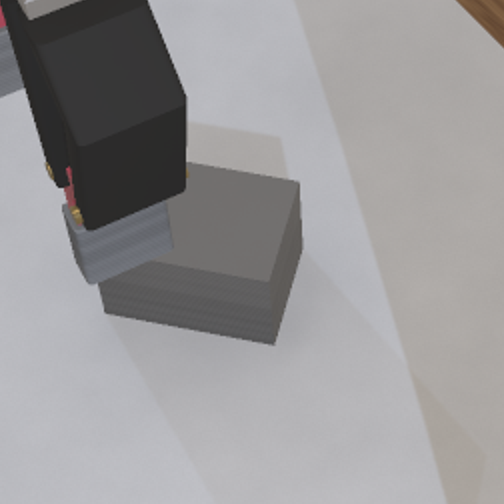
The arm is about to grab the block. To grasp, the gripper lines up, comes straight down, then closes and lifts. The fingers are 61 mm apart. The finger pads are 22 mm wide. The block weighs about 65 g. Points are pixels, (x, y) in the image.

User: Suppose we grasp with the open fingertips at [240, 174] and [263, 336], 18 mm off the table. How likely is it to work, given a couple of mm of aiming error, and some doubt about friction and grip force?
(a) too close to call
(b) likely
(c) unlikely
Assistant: b
